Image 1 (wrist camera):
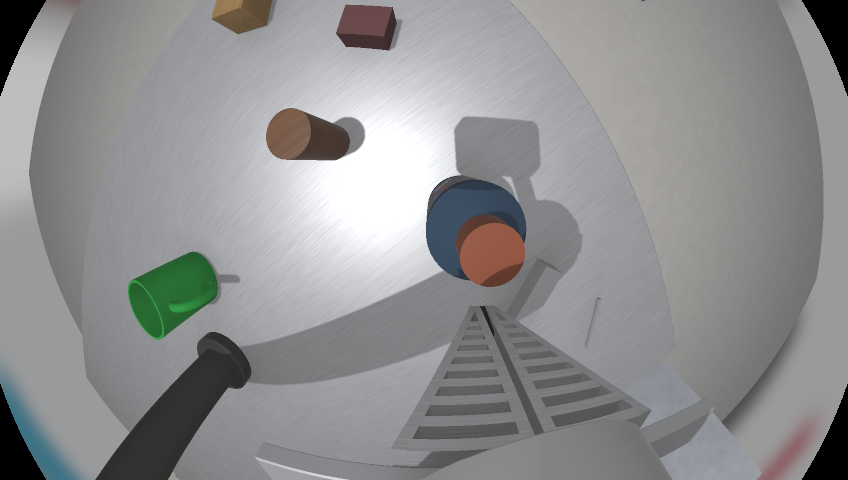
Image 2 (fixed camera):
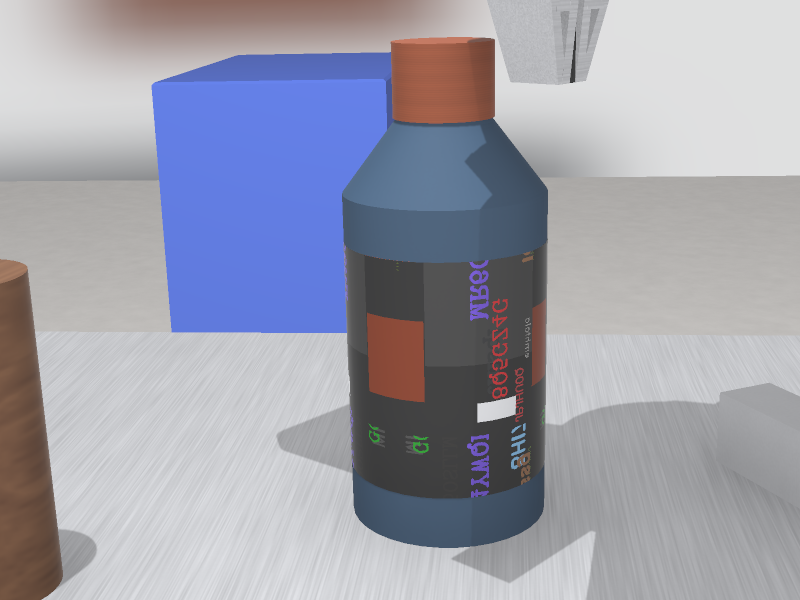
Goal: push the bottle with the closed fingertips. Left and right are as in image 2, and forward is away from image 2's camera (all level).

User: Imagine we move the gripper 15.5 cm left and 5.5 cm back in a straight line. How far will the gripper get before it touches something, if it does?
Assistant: All the way
